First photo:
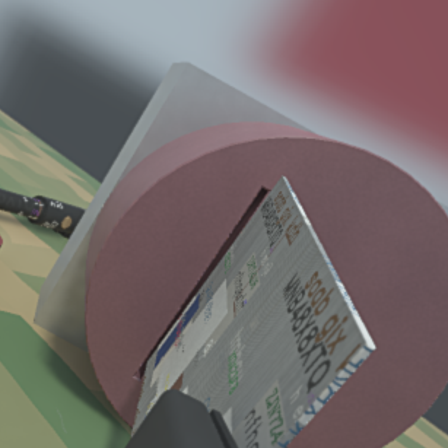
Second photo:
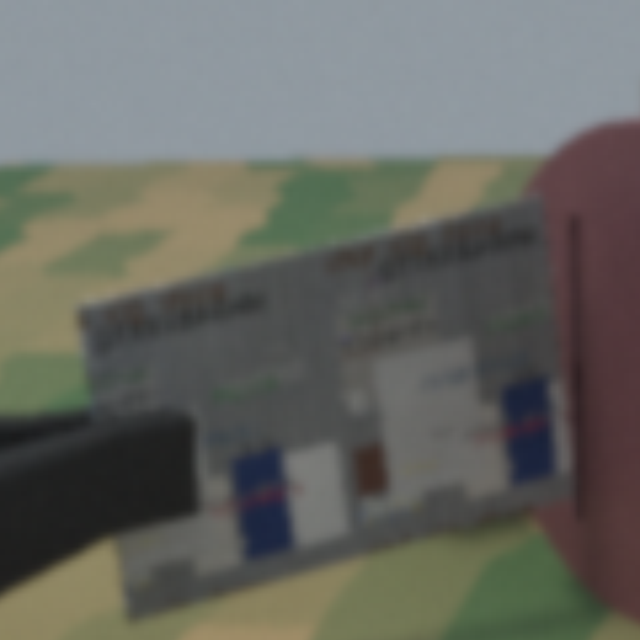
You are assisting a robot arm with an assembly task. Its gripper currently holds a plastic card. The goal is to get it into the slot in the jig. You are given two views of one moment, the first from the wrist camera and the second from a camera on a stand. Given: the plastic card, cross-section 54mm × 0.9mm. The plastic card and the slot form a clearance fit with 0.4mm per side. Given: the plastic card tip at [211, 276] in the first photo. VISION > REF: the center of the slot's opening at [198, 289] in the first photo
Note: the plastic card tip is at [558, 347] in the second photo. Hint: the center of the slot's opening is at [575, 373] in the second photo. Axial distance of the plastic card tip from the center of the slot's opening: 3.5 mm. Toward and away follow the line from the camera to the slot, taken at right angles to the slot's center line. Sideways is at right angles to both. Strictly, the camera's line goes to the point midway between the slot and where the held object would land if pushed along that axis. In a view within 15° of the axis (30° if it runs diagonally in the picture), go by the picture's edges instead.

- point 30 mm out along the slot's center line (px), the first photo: [223, 340]
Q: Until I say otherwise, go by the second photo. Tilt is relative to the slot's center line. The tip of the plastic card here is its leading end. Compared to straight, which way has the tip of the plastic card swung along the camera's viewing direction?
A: Toward the camera
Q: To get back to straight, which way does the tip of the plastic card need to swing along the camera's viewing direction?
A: Away from the camera
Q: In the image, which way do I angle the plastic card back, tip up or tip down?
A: Tip down
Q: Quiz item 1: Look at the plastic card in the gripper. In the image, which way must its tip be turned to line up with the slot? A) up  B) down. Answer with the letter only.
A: B
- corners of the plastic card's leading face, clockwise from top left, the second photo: [541, 201], [544, 202], [574, 488], [572, 487]
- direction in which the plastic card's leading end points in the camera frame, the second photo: [0.88, -0.27, 0.38]
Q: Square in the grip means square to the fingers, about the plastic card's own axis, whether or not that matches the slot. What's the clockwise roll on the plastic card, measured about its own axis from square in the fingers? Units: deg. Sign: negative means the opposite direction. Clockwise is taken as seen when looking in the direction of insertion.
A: -0.8
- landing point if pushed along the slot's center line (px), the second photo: [574, 344]
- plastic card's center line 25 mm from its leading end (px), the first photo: [210, 317]
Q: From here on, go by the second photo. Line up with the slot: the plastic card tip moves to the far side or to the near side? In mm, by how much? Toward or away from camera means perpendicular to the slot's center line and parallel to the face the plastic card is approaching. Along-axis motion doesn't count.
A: far side, 1.1 mm
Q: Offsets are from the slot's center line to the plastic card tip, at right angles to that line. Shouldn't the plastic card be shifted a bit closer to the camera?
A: No
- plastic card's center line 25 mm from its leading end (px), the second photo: [432, 381]
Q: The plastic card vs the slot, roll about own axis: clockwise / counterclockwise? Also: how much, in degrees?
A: clockwise, 0.1°
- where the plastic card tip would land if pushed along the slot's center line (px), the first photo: [209, 271]
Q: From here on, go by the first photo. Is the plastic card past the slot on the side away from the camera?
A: No
